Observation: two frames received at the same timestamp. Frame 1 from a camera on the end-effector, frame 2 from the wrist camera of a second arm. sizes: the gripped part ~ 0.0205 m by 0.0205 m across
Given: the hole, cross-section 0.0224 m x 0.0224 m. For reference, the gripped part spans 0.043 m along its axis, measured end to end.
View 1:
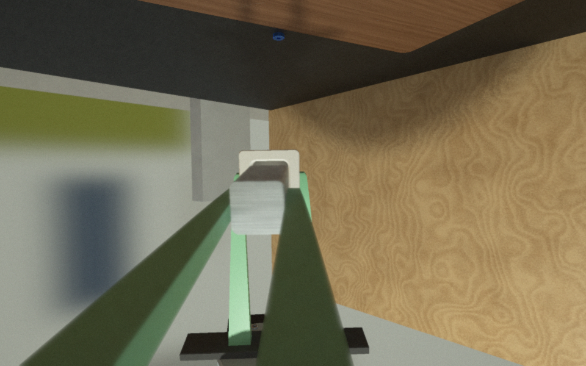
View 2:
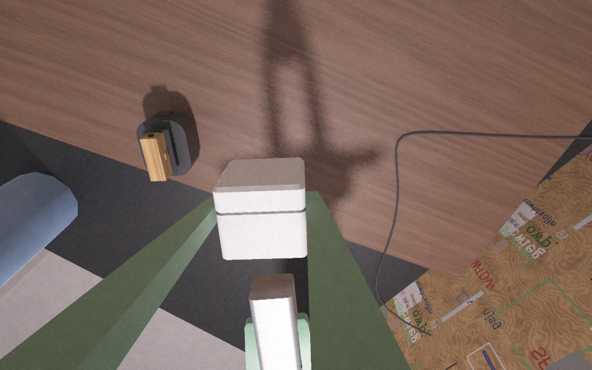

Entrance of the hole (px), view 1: [269, 180]
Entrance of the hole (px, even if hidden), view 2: [268, 236]
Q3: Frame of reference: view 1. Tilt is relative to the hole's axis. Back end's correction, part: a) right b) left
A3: a
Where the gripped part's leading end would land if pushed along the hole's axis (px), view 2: [267, 237]
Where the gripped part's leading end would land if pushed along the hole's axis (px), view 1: [270, 180]
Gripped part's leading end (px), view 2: [272, 286]
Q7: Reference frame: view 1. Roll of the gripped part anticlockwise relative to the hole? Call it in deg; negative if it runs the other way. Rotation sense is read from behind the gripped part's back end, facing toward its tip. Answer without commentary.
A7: 0.0
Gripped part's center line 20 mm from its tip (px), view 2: [276, 320]
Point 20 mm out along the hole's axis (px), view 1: [268, 183]
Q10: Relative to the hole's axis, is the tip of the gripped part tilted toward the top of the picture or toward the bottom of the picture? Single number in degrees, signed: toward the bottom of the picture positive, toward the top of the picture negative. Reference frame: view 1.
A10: -5.7
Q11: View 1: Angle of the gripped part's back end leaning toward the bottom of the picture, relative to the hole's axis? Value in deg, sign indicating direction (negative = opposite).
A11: 5.7
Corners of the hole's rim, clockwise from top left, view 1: [249, 161], [288, 160], [289, 198], [251, 199]
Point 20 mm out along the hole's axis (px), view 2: [271, 272]
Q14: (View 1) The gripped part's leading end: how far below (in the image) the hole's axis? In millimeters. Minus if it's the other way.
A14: 0.5
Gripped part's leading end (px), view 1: [268, 185]
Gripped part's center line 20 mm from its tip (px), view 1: [264, 194]
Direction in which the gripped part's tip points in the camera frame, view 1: [0.02, -0.19, 0.98]
